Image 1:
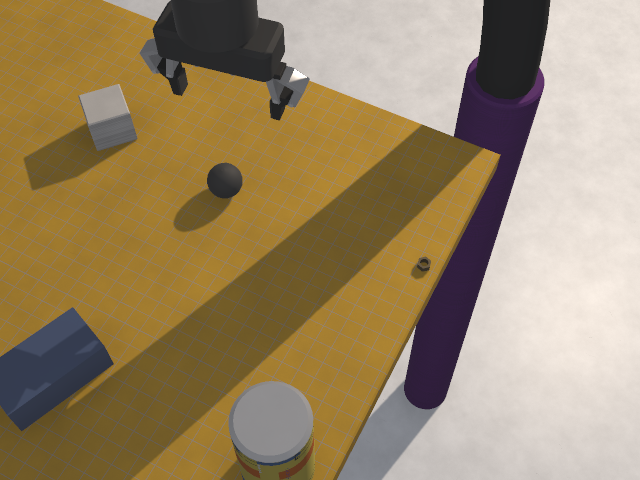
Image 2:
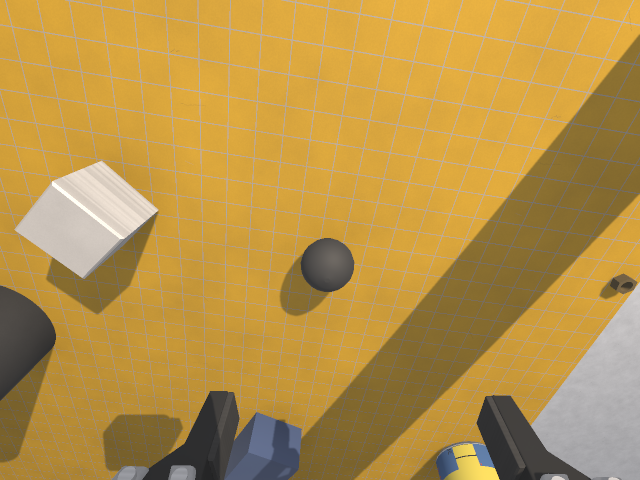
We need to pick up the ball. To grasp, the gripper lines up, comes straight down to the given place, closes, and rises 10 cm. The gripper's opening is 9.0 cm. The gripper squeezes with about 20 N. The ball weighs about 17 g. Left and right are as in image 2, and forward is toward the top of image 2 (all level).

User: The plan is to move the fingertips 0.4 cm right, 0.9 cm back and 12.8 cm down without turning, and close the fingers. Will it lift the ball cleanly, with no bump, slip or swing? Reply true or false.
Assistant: true
